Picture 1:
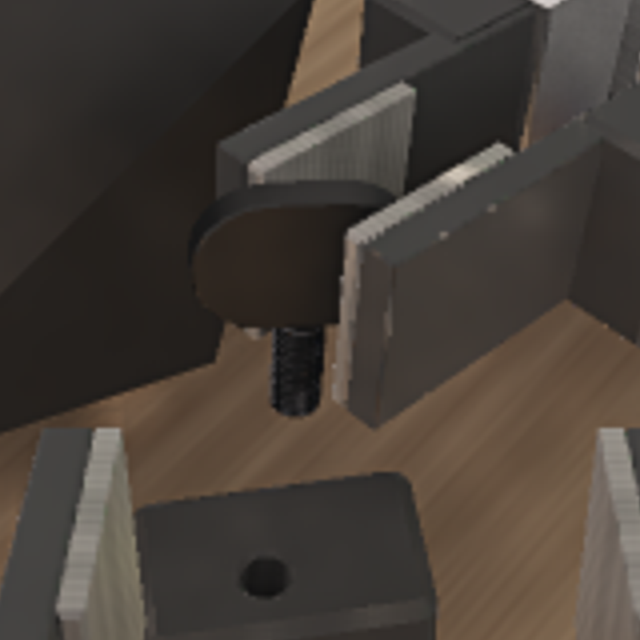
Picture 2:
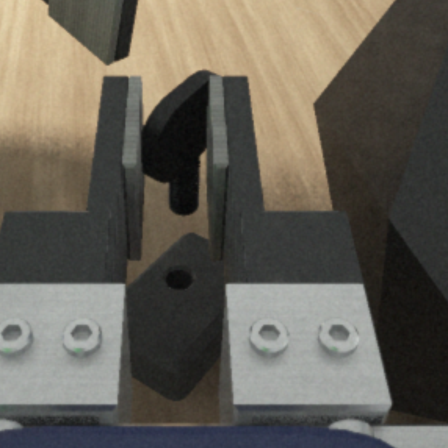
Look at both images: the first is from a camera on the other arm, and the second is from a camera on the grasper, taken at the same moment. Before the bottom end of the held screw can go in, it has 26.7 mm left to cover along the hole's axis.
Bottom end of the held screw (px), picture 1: [295, 400]
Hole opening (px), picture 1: [265, 574]
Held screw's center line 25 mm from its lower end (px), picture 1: [306, 223]
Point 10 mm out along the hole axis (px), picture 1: [260, 527]
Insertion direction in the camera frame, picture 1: [0.01, 0.59, 0.81]
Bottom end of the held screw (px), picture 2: [183, 205]
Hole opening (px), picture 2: [179, 277]
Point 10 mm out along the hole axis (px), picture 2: [179, 243]
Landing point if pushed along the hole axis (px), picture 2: [181, 302]
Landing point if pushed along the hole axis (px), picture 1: [304, 537]

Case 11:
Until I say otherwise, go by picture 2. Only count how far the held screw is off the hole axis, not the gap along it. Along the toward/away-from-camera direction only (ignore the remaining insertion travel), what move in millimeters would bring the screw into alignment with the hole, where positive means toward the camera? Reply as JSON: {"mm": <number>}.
{"mm": -7.4}

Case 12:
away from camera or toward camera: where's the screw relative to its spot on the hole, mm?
toward camera, 7.4 mm

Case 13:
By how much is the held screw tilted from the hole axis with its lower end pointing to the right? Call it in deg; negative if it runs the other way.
0

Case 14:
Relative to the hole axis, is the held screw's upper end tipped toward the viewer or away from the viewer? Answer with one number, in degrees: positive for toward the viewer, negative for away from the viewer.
+7

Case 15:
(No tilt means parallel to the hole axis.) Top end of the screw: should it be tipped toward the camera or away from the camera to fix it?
away

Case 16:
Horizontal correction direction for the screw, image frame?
left

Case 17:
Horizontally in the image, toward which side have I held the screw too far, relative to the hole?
The right.

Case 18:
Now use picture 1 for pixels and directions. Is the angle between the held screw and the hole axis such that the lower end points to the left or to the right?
Left
